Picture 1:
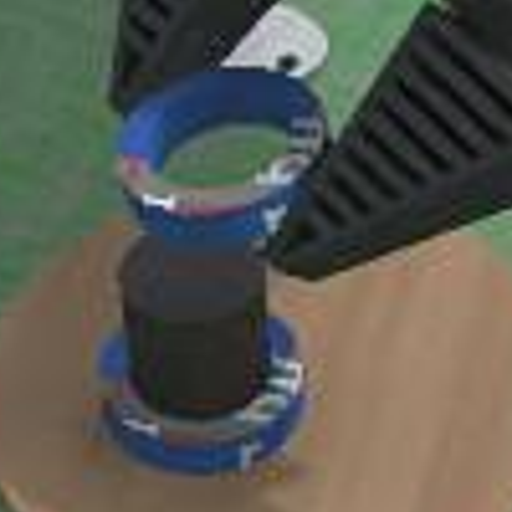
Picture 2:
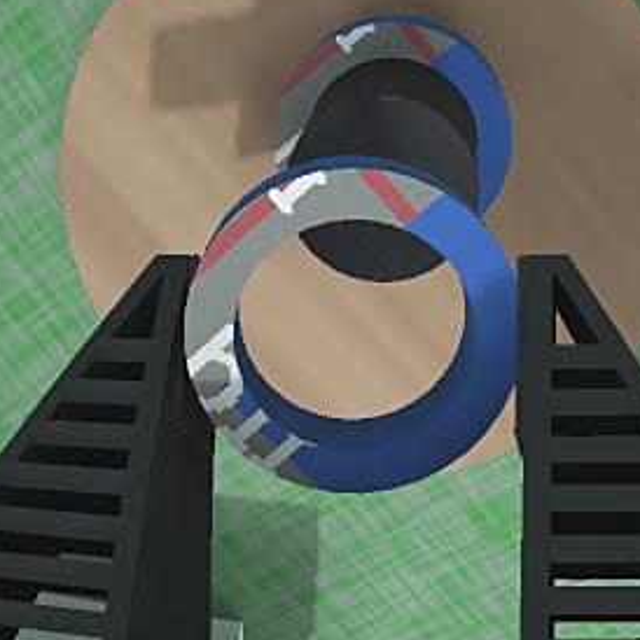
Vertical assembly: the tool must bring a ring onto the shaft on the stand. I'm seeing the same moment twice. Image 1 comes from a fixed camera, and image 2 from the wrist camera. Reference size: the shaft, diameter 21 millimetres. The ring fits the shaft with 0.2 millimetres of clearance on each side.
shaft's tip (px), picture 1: (192, 271)
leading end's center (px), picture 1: (231, 175)
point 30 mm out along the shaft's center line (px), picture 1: (178, 119)
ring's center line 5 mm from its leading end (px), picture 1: (223, 149)
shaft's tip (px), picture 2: (381, 191)
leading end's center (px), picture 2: (352, 314)
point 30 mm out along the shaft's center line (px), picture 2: (358, 306)
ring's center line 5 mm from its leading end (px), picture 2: (354, 331)
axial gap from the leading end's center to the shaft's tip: 16.7 mm
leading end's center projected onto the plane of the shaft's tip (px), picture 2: (365, 250)
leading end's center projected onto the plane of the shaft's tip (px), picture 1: (238, 258)
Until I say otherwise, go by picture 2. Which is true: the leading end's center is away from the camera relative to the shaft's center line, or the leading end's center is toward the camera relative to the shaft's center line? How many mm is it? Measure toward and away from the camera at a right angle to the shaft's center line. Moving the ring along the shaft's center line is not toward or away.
away, 7.0 mm
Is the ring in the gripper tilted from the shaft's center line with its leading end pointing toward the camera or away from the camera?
away
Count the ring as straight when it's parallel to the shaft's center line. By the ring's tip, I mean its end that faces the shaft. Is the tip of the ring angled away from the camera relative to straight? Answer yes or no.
yes
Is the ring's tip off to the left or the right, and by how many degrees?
The left, 5°
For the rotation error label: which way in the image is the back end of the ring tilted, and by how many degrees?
Right, 5°
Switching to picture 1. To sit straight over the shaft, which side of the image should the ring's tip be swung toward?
Left
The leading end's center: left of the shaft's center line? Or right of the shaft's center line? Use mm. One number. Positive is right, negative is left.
6.7
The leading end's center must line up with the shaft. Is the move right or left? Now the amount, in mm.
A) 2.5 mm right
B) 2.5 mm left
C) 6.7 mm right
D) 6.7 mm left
D
